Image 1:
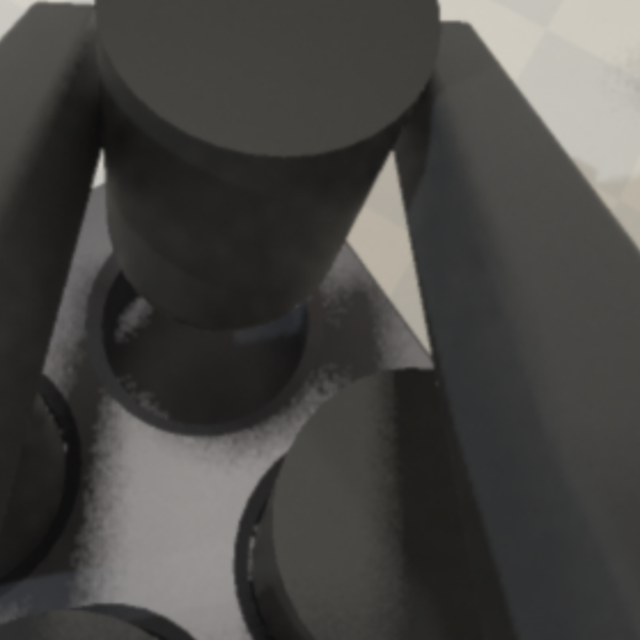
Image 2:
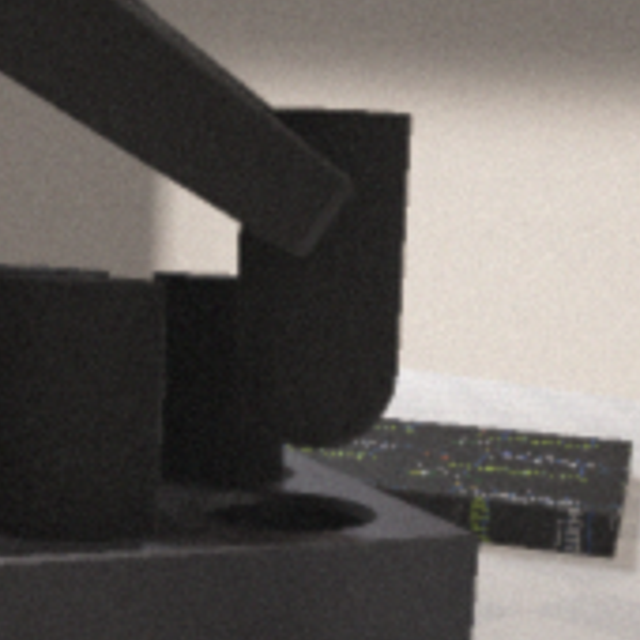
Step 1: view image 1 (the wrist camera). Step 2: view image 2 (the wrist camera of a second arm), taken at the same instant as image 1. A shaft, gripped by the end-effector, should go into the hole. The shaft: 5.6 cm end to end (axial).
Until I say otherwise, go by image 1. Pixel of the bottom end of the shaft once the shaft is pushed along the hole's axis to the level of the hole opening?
(217, 283)

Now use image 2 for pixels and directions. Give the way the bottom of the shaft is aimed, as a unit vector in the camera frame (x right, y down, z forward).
[-0.04, 0.98, 0.20]

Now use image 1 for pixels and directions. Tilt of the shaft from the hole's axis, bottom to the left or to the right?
left

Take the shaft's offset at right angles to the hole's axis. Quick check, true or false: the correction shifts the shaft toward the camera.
True

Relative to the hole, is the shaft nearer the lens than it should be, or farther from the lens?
Farther

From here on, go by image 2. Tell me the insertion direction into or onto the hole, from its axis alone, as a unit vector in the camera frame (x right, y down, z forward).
[-0.05, 0.99, 0.14]

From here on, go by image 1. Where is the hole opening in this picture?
(206, 316)

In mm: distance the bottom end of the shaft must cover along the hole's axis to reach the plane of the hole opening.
11.9 mm

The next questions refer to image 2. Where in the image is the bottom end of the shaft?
(313, 446)

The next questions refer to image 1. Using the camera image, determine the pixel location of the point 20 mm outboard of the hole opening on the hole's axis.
(207, 264)

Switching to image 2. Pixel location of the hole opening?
(284, 509)

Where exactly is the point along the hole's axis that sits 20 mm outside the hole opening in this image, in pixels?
(290, 397)

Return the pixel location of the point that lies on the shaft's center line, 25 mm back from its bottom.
(319, 302)

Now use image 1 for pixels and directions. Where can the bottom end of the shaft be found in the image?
(218, 253)

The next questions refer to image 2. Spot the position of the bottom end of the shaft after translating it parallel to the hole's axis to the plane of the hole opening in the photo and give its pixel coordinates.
(309, 513)

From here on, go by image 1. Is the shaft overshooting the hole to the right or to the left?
right

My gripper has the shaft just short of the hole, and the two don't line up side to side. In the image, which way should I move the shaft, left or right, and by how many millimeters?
Left, 1.4 mm

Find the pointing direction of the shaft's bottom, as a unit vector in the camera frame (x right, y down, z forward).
[-0.18, 0.46, 0.87]
